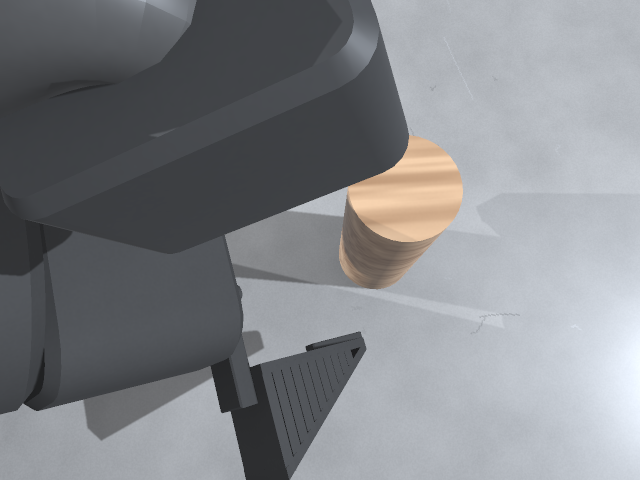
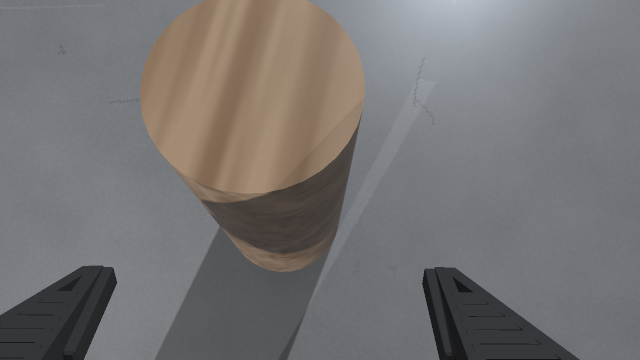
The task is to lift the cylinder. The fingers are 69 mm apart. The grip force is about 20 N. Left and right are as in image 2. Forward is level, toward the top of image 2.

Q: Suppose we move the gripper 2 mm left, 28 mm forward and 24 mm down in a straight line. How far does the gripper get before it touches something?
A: All the way
